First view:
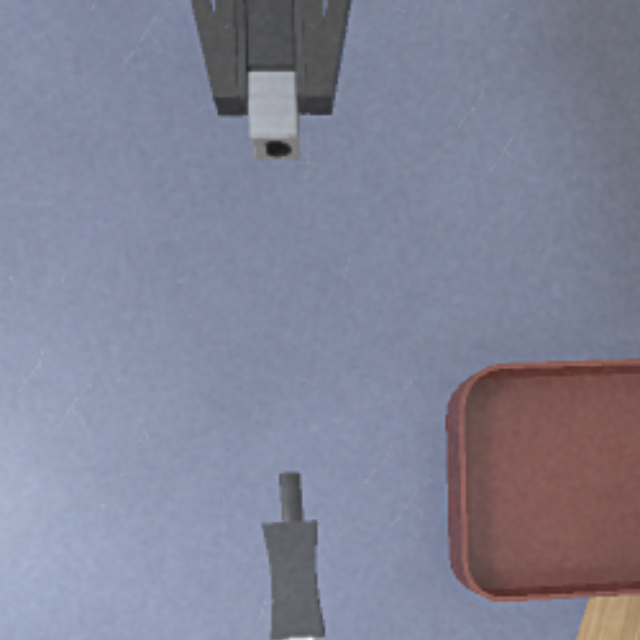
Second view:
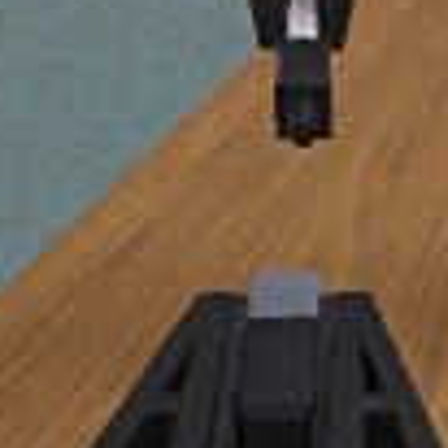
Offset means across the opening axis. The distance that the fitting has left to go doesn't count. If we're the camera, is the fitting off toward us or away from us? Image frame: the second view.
away from us
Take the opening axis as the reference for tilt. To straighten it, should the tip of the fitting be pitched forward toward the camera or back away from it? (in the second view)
The tip should be pitched forward toward the camera.
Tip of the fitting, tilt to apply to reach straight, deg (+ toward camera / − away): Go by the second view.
2°
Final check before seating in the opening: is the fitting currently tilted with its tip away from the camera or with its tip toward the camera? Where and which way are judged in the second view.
It is tilted with its tip 2° away from the camera.
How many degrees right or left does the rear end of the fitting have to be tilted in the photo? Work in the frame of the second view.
3° right.
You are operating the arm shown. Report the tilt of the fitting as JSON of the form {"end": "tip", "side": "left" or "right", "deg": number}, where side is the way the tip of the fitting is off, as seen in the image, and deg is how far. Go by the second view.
{"end": "tip", "side": "right", "deg": 3}
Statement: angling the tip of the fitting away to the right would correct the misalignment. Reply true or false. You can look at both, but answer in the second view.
false
